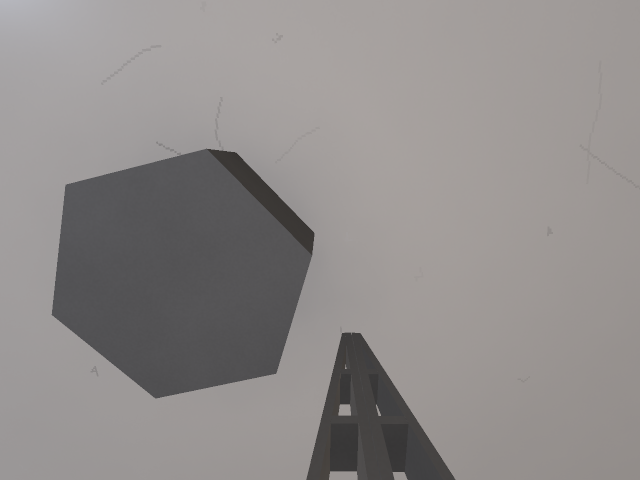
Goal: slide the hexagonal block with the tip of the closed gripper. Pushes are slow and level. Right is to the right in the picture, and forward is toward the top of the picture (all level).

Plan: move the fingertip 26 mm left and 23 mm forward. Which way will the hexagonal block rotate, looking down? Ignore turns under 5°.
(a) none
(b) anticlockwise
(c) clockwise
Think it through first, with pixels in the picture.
The push goes from (351, 340) to (274, 278).
In the picture, it goes mostly left.
The center of mass is at (197, 269).
The push's line passes above the center of mass.
Pushing left, above the center of mass, turns it counterclockwise.
Answer: b
